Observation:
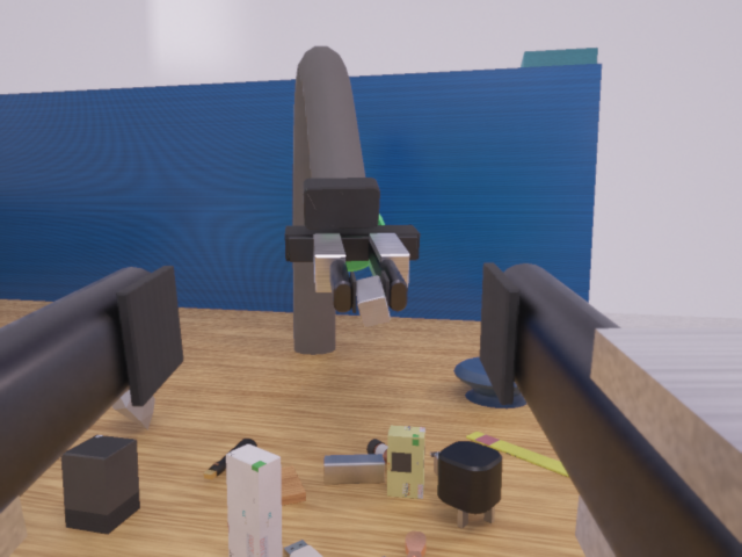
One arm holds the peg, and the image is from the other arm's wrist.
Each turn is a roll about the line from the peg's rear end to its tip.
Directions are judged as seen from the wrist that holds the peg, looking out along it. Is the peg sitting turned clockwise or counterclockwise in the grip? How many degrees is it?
Clockwise, 14 deg
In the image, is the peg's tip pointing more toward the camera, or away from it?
Toward
